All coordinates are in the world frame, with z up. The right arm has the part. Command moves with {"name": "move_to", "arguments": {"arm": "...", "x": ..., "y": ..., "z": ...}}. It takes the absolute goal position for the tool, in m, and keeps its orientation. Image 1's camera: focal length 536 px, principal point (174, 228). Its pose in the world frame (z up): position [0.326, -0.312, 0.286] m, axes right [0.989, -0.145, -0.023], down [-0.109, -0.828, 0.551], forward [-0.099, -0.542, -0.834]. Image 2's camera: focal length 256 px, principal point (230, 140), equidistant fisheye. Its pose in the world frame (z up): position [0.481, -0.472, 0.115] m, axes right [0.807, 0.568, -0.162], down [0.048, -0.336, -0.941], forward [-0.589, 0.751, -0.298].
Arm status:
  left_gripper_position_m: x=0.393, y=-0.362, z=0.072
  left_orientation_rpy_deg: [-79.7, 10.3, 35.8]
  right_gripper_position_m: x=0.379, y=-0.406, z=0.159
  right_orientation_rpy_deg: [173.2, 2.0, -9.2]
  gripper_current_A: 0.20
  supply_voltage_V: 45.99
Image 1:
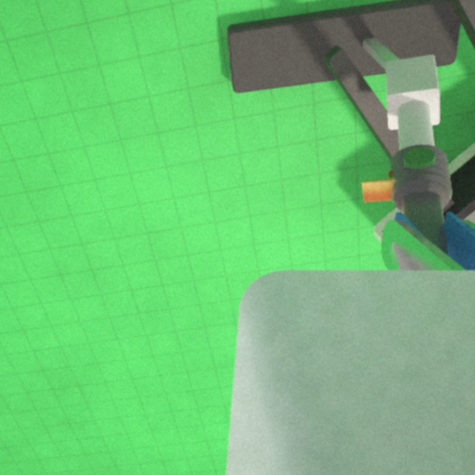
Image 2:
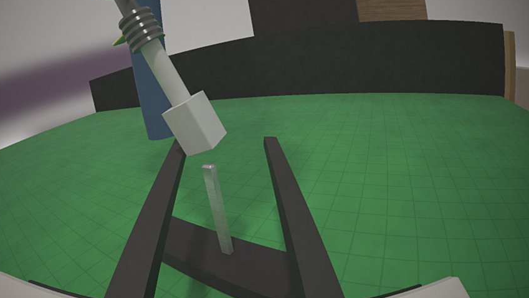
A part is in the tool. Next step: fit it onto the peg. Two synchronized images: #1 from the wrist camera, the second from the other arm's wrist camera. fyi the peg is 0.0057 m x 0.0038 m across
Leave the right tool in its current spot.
{"name": "move_to", "arguments": {"arm": "right", "x": 0.379, "y": -0.406, "z": 0.159}}
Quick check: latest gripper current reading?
0.20 A
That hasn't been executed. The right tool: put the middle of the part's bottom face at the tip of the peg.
{"name": "move_to", "arguments": {"arm": "right", "x": 0.381, "y": -0.410, "z": 0.151}}
